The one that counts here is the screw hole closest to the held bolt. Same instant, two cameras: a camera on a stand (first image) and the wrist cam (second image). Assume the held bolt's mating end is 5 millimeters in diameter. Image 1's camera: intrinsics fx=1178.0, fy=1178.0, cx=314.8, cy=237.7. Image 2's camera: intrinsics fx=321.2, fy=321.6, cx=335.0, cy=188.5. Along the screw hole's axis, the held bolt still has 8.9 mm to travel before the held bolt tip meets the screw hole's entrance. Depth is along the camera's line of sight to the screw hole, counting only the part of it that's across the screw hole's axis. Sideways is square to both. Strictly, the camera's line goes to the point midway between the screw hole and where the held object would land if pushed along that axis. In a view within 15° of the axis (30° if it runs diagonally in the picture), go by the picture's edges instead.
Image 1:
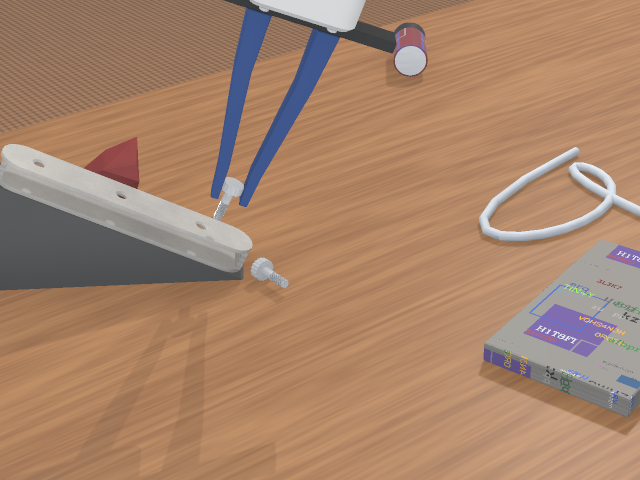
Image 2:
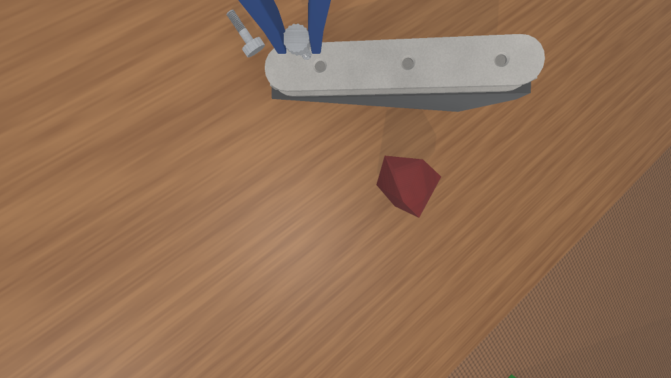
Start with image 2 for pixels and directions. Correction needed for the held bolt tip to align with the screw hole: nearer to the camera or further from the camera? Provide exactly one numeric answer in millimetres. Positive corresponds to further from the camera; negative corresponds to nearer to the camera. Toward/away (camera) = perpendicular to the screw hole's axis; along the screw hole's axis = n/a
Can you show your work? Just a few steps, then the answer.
Image 2: leading end at (306, 55), screw hole at (319, 65)
Image 1: leading end at (217, 218), screw hole at (201, 225)
Let g be the gap along the axis, d the offset away from image 2's camera, and s the offset to the right in image 2
s ≈ -3.1 mm
In image 2 it looks 7.4 mm out along the axis: 0.32 g + 0.95 d + 0.02 s = 7.4
In image 1 it looks 7.1 mm out along the axis: 0.89 g - 0.35 d - 0.3 s = 7.1
Solving: g = 8.8 mm, d = 4.9 mm
Final answer: -4.9
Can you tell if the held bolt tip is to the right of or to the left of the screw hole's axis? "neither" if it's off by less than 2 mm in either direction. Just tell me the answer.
Left
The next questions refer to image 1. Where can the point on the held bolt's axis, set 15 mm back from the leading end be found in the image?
(228, 195)
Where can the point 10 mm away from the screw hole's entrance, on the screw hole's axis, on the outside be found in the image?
(209, 210)
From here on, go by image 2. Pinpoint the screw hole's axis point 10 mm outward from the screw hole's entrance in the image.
(316, 59)
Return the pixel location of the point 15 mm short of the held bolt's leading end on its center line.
(300, 44)
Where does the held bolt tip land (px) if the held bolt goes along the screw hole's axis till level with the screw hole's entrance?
(310, 60)
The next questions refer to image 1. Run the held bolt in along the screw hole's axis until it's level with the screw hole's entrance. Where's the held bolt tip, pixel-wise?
(210, 231)
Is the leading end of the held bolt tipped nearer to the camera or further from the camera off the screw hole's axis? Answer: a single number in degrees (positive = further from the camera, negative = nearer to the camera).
-1
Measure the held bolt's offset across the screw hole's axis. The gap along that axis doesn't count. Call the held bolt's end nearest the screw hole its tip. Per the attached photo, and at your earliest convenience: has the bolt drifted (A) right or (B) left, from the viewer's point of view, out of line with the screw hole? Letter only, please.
A
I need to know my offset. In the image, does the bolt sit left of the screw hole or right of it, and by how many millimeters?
Right of it, 5.6 mm
